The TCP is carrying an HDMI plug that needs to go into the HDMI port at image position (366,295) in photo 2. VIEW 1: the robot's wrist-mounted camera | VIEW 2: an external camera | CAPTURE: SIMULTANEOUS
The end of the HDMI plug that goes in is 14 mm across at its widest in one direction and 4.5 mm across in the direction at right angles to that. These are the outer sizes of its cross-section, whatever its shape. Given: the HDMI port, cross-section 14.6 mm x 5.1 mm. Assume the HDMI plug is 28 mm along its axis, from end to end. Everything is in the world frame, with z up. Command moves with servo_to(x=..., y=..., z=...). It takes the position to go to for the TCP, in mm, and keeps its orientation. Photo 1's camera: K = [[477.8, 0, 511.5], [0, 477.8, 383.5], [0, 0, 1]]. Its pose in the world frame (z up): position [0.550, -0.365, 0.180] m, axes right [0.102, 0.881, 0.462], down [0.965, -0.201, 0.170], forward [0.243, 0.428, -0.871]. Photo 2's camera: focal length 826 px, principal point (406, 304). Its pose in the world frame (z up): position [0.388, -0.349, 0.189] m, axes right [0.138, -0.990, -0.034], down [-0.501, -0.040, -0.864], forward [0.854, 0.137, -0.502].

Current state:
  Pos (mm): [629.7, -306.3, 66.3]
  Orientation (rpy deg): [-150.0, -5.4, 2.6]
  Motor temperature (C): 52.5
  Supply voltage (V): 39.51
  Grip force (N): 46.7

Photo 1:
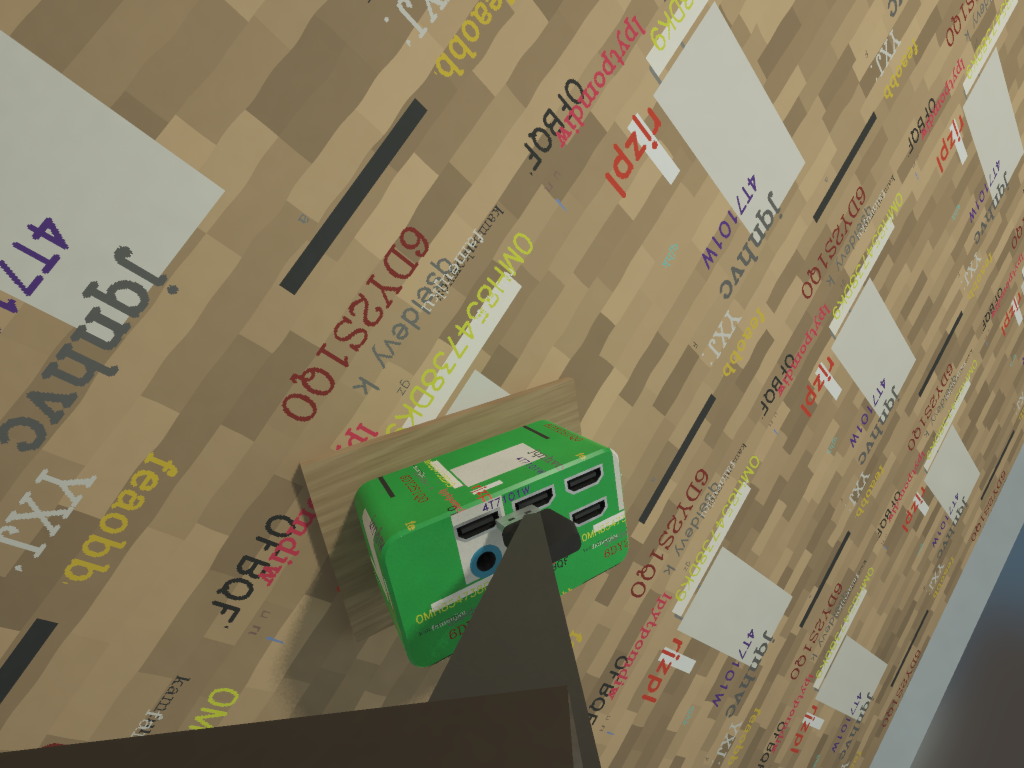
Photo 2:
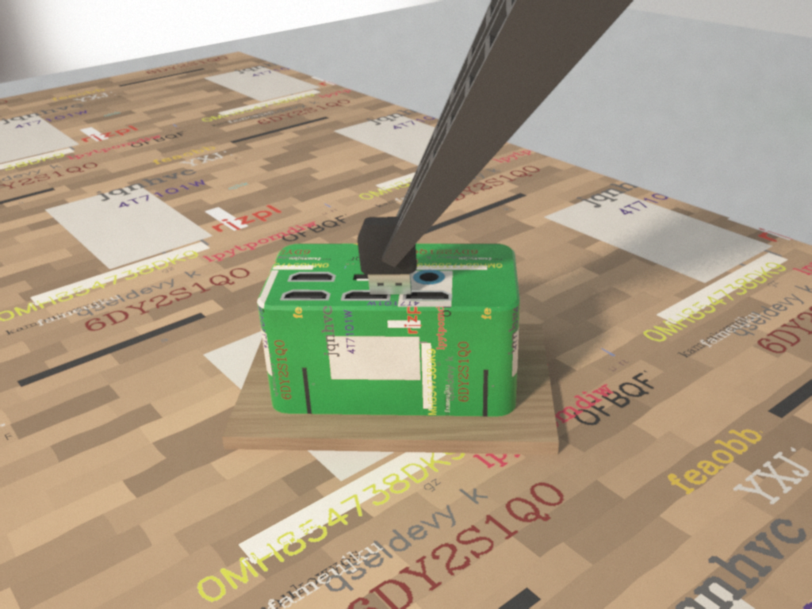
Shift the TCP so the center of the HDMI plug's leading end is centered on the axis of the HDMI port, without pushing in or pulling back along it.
servo_to(x=626.9, y=-298.1, z=66.3)
